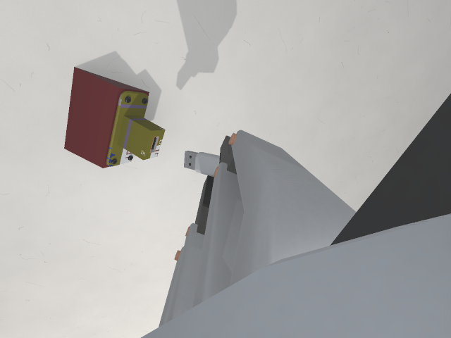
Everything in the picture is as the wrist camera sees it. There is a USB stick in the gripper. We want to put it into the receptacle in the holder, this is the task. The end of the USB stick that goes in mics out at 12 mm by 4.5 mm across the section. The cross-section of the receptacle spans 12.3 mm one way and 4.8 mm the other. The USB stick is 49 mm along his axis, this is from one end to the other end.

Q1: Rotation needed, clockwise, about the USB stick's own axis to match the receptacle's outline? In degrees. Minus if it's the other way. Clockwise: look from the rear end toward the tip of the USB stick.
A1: -2

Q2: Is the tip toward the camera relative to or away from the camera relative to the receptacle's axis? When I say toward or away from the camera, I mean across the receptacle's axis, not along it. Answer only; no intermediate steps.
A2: Away

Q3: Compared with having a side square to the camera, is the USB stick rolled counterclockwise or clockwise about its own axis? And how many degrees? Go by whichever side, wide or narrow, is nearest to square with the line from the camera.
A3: Counterclockwise, 14°

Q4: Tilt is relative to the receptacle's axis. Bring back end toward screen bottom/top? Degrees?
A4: Toward screen bottom, 12°

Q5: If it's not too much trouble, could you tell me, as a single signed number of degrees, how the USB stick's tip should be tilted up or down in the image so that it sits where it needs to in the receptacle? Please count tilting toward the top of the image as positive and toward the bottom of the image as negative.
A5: +12°

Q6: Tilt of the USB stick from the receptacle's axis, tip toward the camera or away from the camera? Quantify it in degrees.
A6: Away, 18°

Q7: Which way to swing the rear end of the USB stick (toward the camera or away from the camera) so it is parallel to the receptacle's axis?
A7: Away
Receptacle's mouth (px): (154, 144)
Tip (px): (186, 158)
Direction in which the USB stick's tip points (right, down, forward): [-0.85, -0.21, 0.49]
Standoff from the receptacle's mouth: 26.7 mm
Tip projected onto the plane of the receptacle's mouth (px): (157, 142)
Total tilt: 21°
